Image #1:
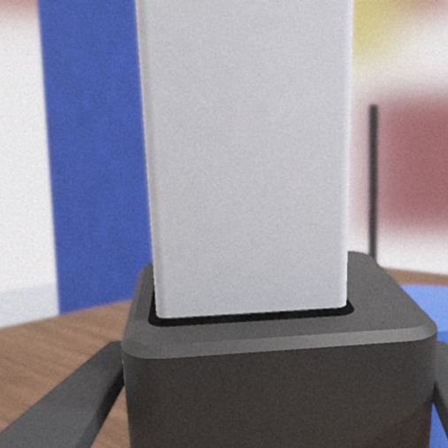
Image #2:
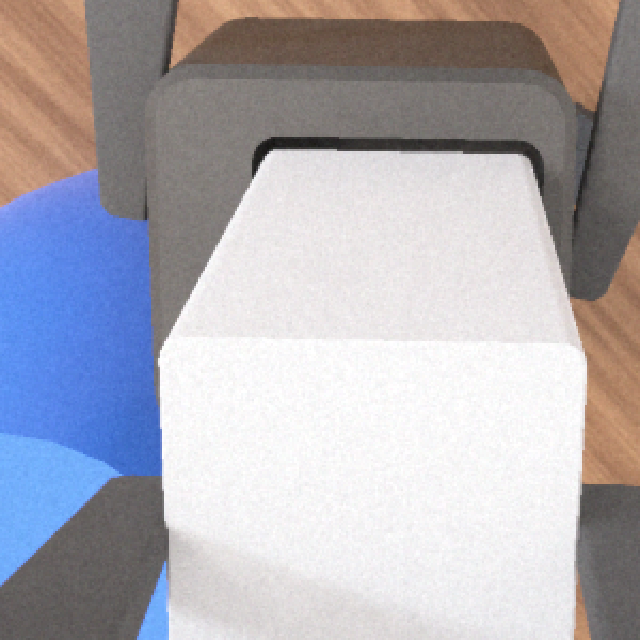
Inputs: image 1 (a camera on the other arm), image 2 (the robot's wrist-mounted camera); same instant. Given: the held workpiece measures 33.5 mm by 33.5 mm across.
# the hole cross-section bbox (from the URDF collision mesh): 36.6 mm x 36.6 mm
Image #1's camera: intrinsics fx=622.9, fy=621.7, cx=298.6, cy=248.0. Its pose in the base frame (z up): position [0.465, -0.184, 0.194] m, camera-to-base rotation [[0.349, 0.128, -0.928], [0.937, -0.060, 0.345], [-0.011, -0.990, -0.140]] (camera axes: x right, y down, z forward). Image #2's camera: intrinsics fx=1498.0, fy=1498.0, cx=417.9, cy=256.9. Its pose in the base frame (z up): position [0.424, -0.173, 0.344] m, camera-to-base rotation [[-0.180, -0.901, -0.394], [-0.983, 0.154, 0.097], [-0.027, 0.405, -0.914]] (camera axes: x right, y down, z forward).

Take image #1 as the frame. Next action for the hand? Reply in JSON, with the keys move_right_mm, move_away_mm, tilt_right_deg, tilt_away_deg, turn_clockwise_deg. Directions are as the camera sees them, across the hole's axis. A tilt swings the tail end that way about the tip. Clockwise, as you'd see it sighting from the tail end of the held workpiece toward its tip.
{"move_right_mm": 0.0, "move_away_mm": 0.0, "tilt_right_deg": 0, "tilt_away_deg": 0, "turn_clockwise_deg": 0}
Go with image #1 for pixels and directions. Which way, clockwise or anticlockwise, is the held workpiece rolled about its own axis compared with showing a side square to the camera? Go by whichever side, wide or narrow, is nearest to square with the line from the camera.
anticlockwise
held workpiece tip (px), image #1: [246, 282]
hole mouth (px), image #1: [246, 286]
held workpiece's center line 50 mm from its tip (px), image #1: [240, 16]
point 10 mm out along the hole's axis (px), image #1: [245, 237]
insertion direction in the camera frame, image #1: [0.00, 0.96, 0.28]
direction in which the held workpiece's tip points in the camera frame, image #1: [0.00, 0.96, 0.28]
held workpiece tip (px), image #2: [396, 280]
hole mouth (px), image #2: [396, 278]
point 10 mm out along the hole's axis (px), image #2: [394, 302]
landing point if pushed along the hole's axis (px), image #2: [396, 278]
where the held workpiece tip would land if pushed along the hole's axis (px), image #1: [246, 286]
